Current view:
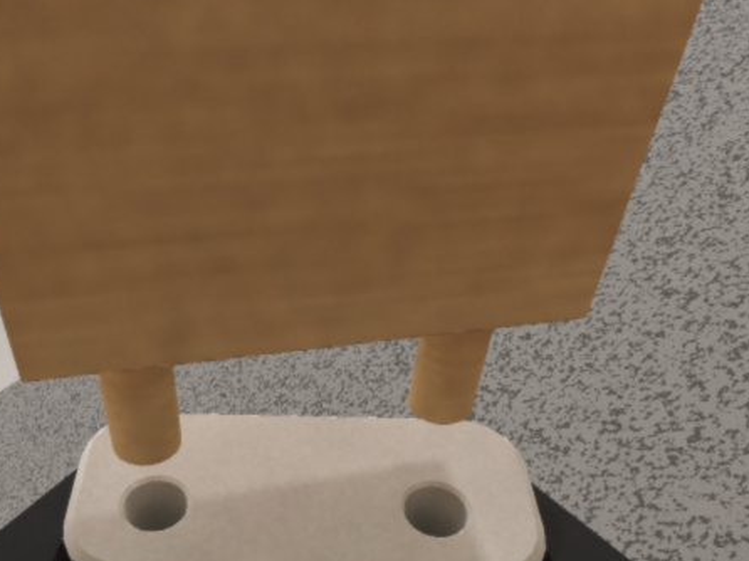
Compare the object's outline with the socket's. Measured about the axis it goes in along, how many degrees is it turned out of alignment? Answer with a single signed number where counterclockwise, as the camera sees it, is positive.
+13.0 degrees

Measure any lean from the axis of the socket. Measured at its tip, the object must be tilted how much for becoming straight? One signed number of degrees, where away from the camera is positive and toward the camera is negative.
+6.3°

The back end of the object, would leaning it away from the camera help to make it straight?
No

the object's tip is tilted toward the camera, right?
yes

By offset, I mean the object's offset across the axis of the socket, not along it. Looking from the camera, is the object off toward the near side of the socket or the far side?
Far side

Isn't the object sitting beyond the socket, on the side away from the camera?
Yes

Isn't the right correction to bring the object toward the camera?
Yes
